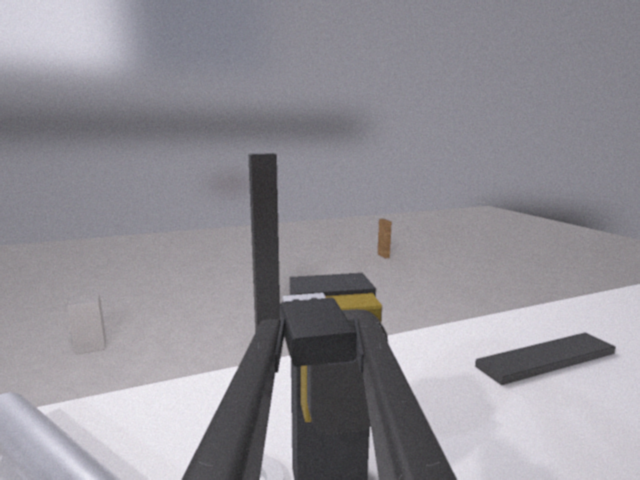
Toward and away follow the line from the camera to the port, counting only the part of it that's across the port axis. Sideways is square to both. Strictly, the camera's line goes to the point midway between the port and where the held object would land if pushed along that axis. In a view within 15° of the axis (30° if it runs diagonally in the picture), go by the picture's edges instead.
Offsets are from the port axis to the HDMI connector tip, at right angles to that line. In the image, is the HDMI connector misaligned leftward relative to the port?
Yes
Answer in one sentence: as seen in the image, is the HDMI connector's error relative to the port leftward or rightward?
Its error is leftward.
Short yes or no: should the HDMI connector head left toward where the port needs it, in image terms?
No
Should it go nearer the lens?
No
